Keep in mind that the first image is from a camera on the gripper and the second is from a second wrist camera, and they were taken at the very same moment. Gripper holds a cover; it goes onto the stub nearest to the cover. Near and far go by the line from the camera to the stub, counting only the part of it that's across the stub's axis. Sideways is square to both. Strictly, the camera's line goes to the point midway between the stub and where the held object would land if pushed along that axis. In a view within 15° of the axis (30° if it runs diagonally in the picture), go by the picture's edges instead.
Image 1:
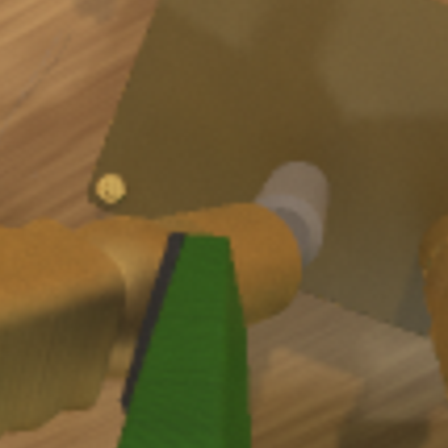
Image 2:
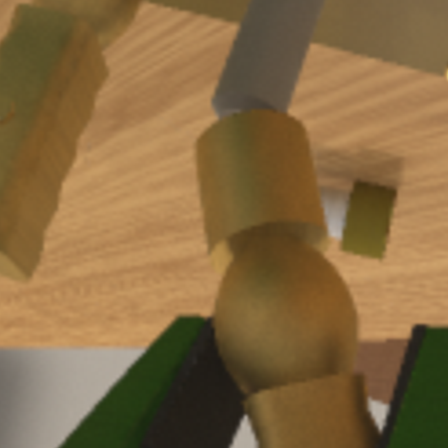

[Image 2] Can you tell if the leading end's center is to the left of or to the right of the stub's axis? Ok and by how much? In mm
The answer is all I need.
right, 2.2 mm

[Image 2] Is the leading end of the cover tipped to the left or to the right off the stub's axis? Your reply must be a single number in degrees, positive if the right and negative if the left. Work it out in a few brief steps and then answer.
Leading end at (250, 143)
30 mm back along its center line: (284, 316)
If it were straight, that would be at (200, 322)
The difference has a component of 77.7 px to the right
At about 6.67 px/mm, that's 77.7 / 6.67 = 11.6 mm
Its back end leans asin(11.6 / 30) = 23° that way, so its leading end points to the left
Answer: -23

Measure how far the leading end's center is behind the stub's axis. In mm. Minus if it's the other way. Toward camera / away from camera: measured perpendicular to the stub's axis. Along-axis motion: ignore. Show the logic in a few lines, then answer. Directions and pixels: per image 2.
Image 2: leading end at (250, 143), stub at (243, 123)
Image 1: leading end at (250, 261), stub at (281, 236)
Let g be the gap along the axis, d the offset away from image 2's camera, and s the offset to the right in image 2
s ≈ 2.2 mm
In image 2 it looks 2.7 mm out along the axis: 0.9 g + 0.43 d = 2.7
In image 1 it looks 5.5 mm out along the axis: 0.21 g - 0.96 d - 0.2 s = 5.5
Solving: g = 5.4 mm, d = -5.0 mm
Answer: -5.0

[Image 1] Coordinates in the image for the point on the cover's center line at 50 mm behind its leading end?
(21, 325)

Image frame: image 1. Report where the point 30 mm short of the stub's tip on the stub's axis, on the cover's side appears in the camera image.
(264, 280)

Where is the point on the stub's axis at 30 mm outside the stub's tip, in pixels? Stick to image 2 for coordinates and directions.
(194, 291)

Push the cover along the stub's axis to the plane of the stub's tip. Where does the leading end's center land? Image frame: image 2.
(259, 115)

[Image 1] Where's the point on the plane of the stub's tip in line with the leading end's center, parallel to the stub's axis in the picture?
(253, 254)

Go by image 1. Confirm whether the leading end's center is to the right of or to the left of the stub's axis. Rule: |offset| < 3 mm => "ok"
left
